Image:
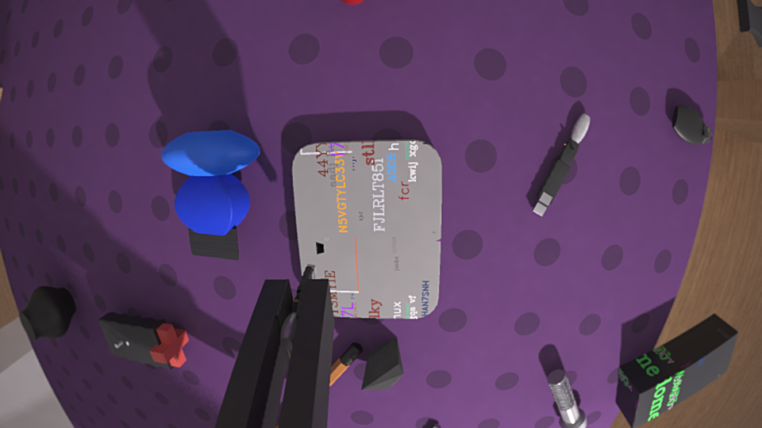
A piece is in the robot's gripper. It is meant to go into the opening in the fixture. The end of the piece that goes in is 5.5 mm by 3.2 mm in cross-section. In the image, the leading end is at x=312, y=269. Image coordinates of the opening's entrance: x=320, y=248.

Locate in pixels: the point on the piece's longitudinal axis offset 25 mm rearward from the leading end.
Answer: x=302, y=298
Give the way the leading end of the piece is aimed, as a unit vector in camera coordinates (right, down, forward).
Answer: [-0.05, -0.25, 0.97]
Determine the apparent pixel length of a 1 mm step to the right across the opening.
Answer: 2.1
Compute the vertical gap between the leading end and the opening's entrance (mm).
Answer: 15.8 mm
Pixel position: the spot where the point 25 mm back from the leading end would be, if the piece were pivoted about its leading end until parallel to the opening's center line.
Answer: x=293, y=298
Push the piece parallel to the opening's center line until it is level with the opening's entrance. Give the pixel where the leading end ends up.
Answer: x=321, y=255
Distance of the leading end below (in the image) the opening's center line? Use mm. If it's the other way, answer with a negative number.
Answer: 3.5
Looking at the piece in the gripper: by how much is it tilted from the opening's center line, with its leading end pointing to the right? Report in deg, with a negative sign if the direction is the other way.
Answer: -7
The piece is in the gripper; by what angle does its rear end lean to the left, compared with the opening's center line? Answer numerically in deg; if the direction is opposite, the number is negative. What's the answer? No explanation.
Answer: -7
